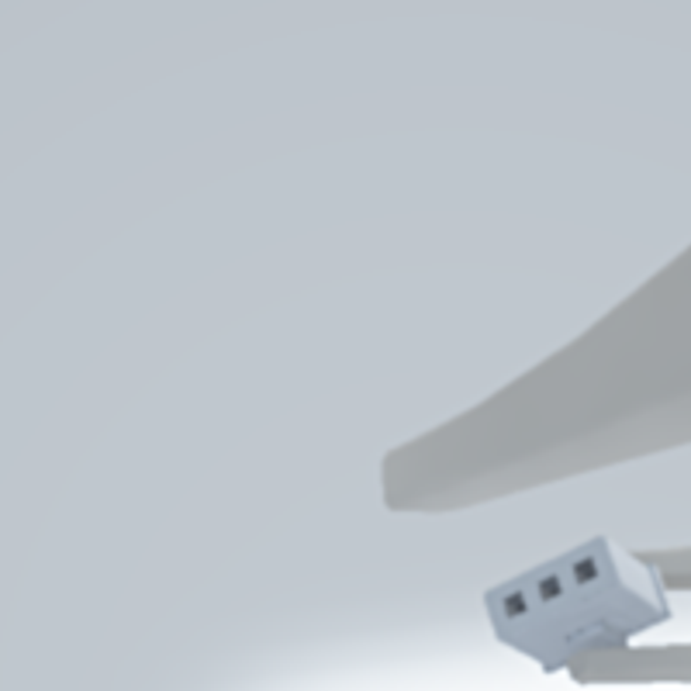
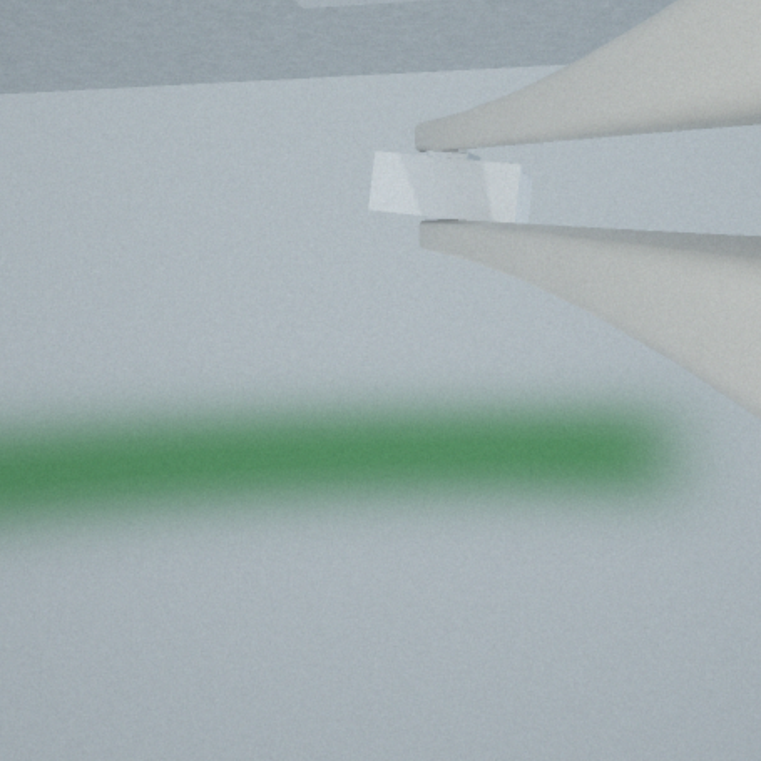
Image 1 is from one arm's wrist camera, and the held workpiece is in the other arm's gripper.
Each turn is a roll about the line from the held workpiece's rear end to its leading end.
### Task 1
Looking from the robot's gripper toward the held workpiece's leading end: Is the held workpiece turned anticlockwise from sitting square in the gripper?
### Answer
no
